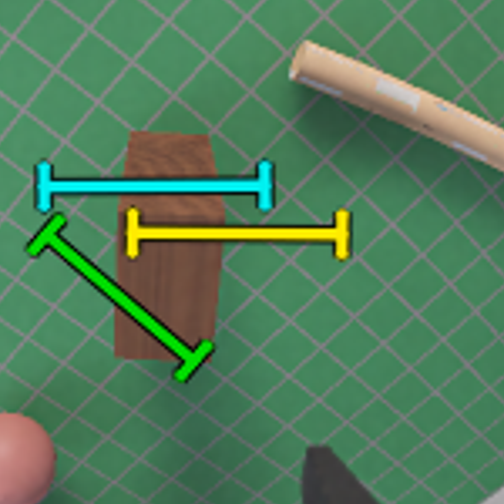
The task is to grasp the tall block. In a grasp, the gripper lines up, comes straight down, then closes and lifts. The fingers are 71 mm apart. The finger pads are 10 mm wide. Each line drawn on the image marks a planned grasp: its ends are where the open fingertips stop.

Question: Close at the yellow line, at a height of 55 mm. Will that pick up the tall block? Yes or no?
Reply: No
